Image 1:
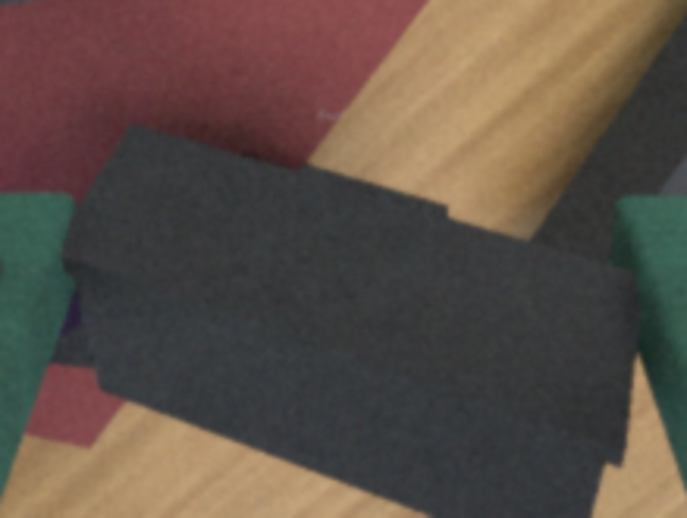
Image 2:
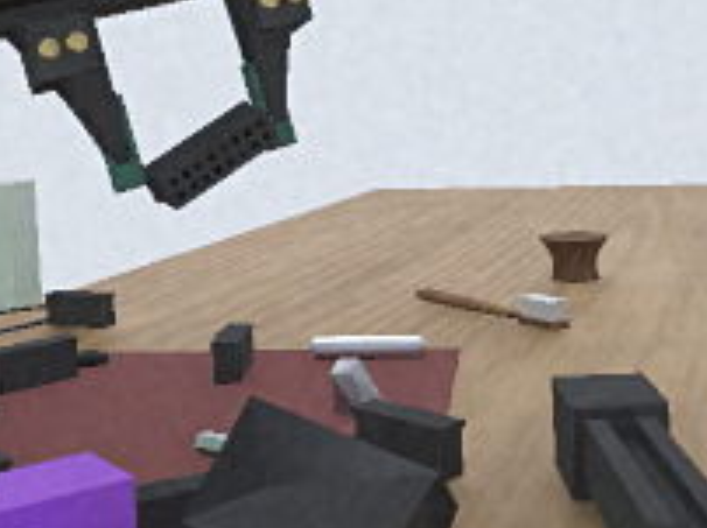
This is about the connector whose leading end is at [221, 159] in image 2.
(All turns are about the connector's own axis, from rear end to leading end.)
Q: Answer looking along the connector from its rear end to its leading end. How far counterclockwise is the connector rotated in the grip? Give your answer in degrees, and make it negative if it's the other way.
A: -19
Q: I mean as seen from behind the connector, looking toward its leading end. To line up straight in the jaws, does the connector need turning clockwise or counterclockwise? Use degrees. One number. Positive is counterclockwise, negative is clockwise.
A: 19
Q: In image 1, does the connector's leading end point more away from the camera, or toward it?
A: Away
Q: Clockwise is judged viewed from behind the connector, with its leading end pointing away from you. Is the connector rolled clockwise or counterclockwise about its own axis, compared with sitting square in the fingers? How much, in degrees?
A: Clockwise, 19°
